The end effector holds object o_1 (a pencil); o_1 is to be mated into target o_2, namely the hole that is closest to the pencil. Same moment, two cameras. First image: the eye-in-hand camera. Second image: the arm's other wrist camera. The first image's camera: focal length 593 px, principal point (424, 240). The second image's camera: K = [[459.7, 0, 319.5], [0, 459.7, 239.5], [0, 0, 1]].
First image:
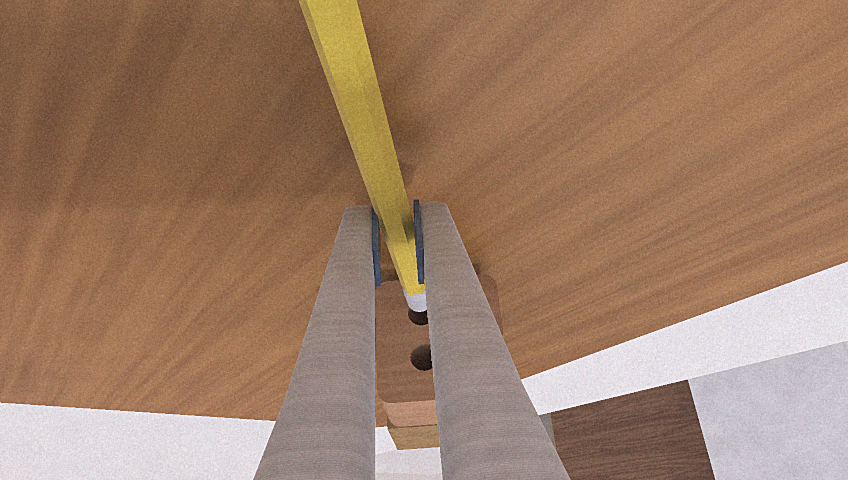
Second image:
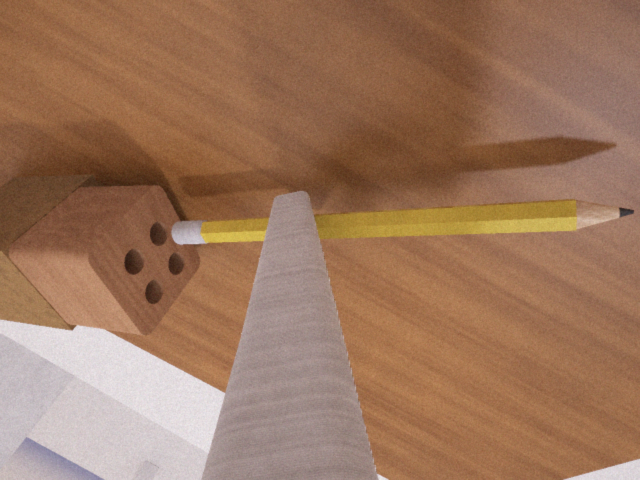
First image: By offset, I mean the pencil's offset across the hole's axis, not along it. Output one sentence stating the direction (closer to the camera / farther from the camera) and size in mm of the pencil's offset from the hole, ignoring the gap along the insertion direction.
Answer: The pencil is 0.7 mm farther from the camera.

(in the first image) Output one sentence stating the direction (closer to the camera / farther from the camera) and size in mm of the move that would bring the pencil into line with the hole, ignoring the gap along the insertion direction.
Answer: Move it 0.7 mm closer to the camera.

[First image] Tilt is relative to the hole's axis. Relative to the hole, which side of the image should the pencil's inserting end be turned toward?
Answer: Left

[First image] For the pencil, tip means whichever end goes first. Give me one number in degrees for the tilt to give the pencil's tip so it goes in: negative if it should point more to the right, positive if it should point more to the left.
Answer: +4°

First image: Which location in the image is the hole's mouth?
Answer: (421, 312)

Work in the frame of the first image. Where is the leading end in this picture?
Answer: (420, 300)

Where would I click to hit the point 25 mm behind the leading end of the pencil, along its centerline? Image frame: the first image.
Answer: (409, 264)

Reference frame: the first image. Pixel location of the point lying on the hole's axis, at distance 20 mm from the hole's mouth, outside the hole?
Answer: (418, 286)

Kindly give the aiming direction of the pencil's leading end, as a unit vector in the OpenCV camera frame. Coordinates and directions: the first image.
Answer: [0.11, 0.46, 0.88]

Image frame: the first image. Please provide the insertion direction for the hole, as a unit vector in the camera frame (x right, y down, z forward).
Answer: [0.04, 0.47, 0.88]

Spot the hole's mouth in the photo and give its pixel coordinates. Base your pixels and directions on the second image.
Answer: (158, 233)

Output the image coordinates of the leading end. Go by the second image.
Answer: (177, 232)

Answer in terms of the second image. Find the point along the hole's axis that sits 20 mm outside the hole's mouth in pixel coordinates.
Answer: (206, 235)

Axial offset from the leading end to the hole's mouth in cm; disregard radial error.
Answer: 0.76 cm

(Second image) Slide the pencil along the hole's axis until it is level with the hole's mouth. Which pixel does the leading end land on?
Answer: (160, 232)

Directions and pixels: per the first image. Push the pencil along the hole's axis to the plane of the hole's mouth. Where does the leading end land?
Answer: (421, 310)

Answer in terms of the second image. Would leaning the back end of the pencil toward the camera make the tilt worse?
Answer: Yes
